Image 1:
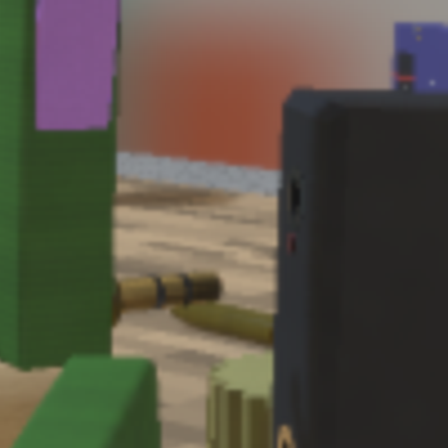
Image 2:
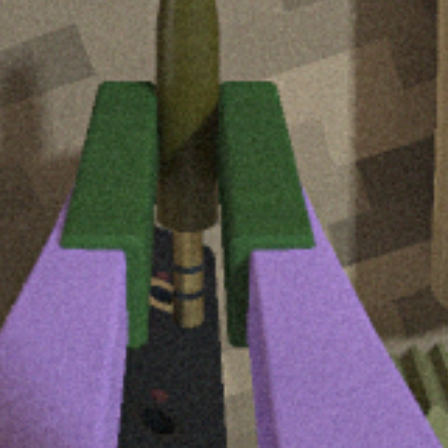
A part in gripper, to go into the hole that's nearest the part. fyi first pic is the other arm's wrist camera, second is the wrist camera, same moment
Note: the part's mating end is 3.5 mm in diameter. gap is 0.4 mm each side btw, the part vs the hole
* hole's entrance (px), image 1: (295, 197)
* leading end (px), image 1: (216, 285)
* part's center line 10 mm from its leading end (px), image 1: (137, 294)
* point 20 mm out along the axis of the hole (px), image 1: (110, 196)
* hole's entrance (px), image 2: (157, 421)
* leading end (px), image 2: (187, 323)
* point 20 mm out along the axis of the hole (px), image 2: (232, 285)
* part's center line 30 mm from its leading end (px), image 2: (187, 85)
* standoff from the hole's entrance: 8 mm
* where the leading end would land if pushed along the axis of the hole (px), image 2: (159, 375)
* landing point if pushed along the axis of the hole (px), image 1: (291, 285)

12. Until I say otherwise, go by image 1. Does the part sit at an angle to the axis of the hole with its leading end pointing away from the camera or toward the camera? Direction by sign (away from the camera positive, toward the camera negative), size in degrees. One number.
24

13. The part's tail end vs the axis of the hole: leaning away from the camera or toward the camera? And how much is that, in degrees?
toward, 24 degrees

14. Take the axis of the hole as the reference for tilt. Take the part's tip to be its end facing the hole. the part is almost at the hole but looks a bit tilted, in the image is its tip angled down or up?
its tip is angled up.

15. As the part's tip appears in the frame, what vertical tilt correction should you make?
Tip tilted down

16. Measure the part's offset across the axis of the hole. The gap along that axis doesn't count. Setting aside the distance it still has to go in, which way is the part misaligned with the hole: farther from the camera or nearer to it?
Farther

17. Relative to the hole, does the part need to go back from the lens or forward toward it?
Forward toward the lens, 2 mm.
